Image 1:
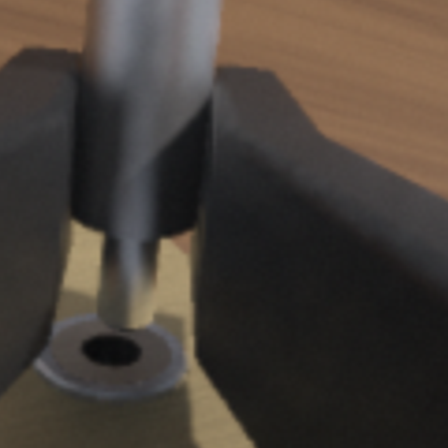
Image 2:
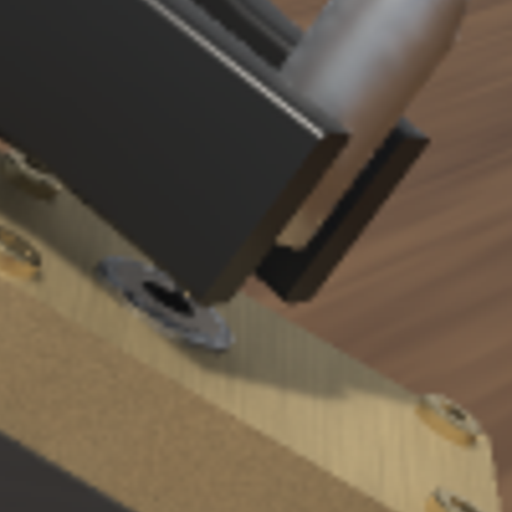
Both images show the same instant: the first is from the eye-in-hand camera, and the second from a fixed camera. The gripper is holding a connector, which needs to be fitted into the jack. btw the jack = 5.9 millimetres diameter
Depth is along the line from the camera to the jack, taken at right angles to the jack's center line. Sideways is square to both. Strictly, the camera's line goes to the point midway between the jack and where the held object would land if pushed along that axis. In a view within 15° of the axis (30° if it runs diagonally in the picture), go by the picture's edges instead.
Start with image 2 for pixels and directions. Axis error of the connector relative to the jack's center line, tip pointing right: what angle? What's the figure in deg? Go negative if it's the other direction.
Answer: -4
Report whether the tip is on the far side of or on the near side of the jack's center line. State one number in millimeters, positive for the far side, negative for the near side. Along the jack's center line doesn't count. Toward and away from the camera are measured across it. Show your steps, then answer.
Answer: Image 2: tip at (190, 296), jack at (168, 298)
Image 1: tip at (124, 322), jack at (111, 350)
Let g be the gap along the axis, d the offset away from image 2's camera, and s the offset to the right in image 2
s ≈ 1.7 mm
In image 2 it looks 1.3 mm out along the axis: 0.96 g + 0.28 d = 1.3
In image 1 it looks 1.0 mm across the axis (right is positive): -0.93 d - 0.36 s = 1.0
Solving: g = 1.9 mm, d = -1.7 mm
Final answer: -1.7
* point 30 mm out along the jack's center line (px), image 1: (139, 44)
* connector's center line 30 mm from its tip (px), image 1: (153, 12)
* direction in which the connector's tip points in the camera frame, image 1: [-0.11, 0.94, 0.32]
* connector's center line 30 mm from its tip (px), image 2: (367, 54)
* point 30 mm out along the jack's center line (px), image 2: (327, 46)
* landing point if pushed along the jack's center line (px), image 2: (180, 312)
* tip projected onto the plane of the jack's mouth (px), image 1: (122, 339)
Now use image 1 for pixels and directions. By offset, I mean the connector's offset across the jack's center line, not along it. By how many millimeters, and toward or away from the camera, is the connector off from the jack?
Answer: 2.2 mm away from the camera.
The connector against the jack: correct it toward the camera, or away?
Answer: toward the camera
